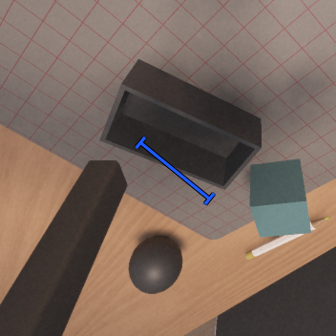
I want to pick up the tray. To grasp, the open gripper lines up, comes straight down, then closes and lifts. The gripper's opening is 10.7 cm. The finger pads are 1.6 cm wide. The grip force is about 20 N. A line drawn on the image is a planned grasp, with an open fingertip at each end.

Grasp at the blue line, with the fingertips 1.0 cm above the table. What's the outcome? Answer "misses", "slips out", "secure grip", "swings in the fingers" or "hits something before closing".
misses
